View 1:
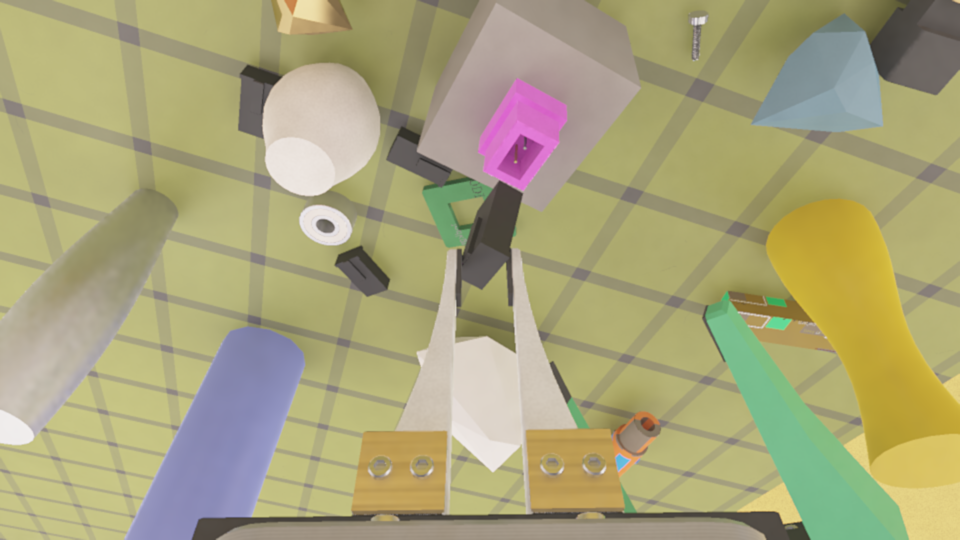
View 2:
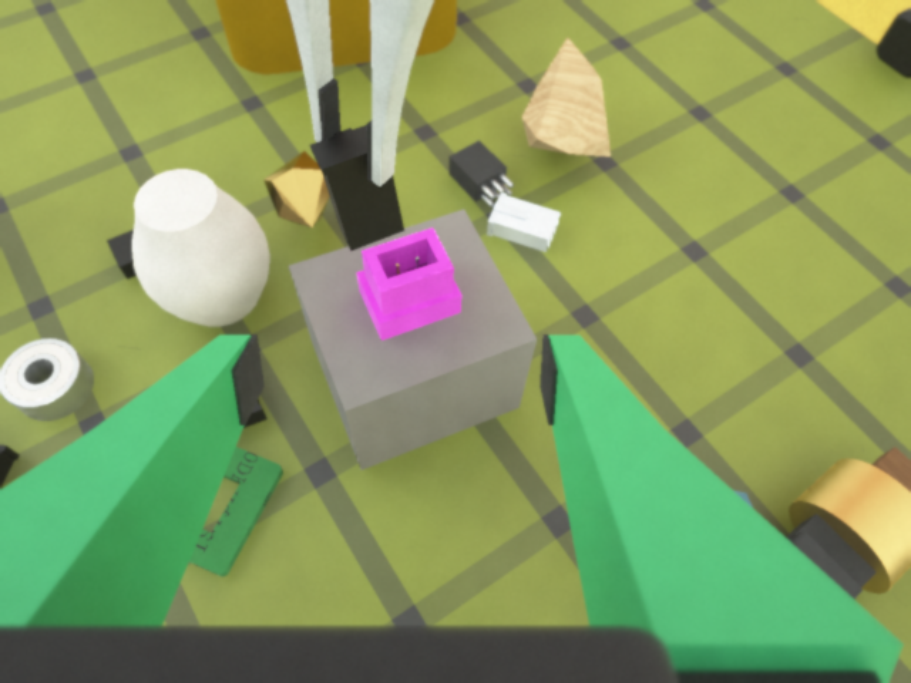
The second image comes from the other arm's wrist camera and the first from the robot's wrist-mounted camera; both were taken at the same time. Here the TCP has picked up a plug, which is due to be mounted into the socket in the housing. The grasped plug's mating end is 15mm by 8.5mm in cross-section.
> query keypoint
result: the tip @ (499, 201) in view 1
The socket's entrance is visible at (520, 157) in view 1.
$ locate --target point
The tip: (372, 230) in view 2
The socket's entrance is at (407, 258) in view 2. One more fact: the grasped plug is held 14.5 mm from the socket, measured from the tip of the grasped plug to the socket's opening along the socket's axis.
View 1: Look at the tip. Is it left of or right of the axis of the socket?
left
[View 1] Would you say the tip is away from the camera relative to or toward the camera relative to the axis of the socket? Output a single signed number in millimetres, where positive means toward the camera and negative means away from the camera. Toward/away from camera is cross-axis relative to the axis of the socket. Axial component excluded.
-7
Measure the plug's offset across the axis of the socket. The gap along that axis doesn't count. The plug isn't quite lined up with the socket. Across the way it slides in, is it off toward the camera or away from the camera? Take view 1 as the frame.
away
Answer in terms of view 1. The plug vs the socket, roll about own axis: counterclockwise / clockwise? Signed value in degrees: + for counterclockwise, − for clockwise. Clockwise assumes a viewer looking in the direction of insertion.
0
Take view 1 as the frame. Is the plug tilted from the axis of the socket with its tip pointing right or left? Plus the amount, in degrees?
right, 7 deg
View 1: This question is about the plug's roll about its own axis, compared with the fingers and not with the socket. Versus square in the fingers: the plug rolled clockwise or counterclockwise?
clockwise
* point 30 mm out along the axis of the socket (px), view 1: (516, 217)
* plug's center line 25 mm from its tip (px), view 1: (484, 256)
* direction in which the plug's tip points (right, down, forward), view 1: [0.20, -0.70, 0.68]
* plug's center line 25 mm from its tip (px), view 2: (353, 158)
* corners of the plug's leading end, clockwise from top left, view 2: (340, 230), (393, 210), (404, 231), (351, 252)
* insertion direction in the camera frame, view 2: [-0.03, 0.49, 0.87]
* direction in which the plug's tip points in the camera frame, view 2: [0.08, 0.54, 0.84]
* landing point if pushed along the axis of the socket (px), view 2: (376, 263)
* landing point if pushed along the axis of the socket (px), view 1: (502, 174)
